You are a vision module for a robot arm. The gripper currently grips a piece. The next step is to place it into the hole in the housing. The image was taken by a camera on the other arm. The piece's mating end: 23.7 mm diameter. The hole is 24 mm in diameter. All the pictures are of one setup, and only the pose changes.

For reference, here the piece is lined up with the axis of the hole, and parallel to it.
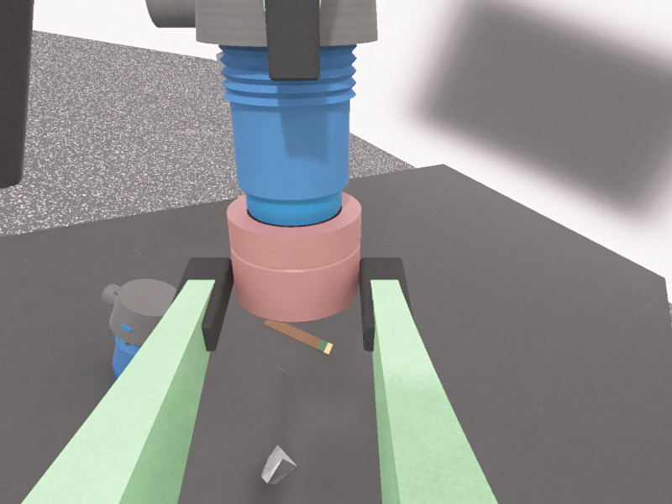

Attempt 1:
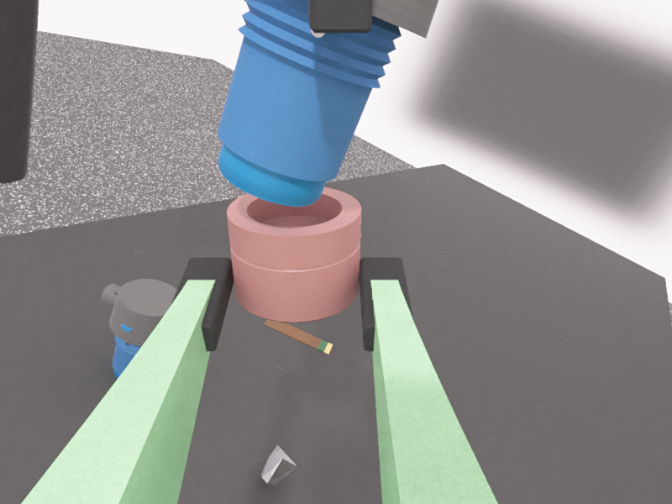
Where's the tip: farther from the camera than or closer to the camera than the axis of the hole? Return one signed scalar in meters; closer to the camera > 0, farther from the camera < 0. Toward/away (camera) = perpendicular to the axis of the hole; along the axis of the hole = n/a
0.0098
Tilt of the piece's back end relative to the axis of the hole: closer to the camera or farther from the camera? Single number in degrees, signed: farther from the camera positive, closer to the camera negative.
-3
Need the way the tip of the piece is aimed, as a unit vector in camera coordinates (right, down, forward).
[-0.36, 0.83, 0.43]
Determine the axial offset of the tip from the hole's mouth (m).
0.0106 m

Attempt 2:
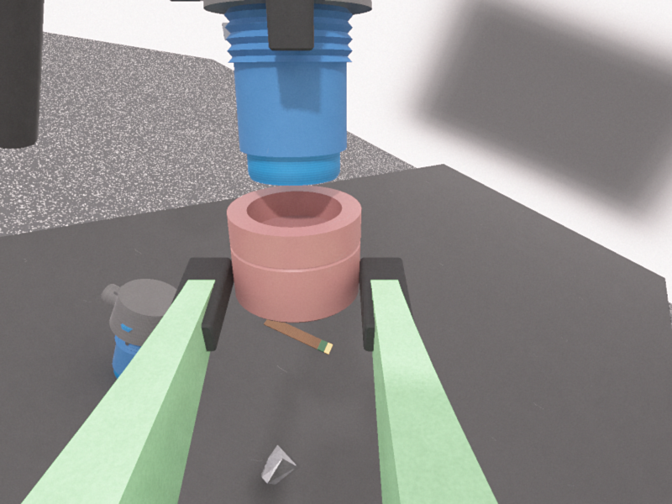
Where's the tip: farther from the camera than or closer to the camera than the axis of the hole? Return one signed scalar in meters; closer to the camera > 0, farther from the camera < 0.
-0.0075
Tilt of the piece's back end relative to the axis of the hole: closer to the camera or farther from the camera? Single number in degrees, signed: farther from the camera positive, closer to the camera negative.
7
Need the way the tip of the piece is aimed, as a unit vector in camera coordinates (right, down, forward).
[0.00, 0.94, 0.35]
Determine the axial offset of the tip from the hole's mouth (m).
0.0058 m

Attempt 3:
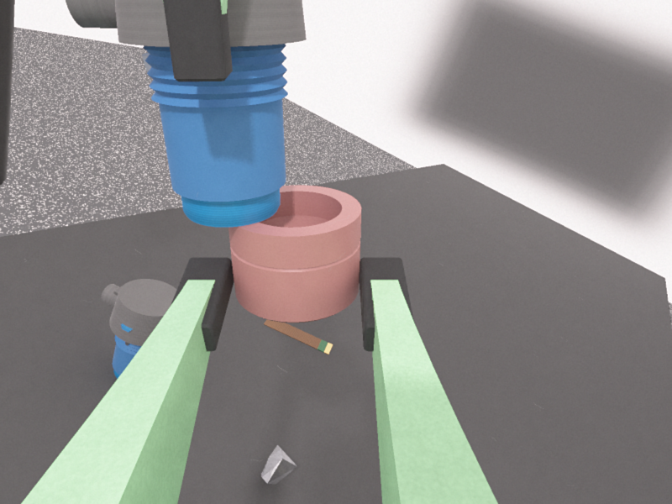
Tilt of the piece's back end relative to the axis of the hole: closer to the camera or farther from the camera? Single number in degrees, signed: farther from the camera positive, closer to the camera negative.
0
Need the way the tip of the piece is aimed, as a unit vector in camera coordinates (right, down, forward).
[0.00, 0.89, 0.46]
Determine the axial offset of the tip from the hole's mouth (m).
0.0001 m

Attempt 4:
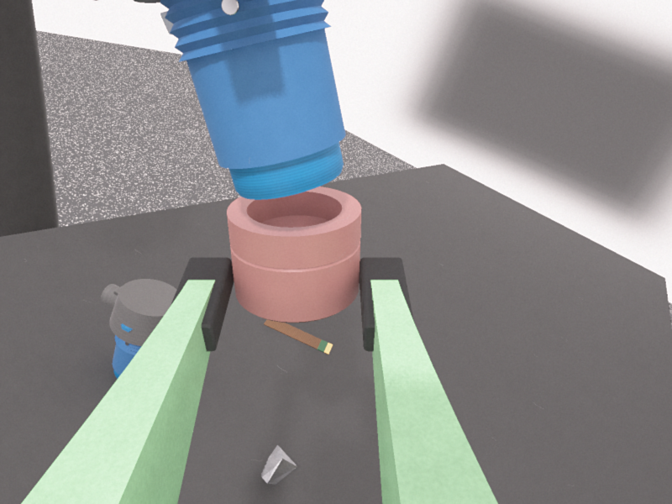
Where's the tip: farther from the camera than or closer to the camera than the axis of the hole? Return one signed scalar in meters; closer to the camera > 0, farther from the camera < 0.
0.0139
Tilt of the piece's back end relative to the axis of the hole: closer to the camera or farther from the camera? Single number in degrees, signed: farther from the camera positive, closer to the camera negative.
4
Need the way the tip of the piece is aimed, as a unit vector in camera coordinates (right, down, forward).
[0.21, 0.89, 0.41]
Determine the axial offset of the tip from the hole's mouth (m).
0.0120 m
